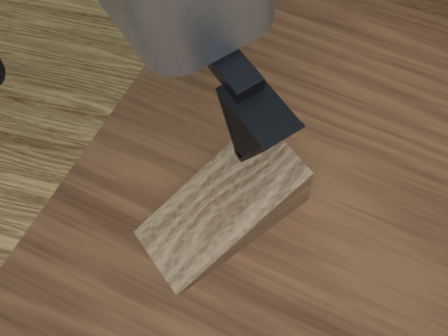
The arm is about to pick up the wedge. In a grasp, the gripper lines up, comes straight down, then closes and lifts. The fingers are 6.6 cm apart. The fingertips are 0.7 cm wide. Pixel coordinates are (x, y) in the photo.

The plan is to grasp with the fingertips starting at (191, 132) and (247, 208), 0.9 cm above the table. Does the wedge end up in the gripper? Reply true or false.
false
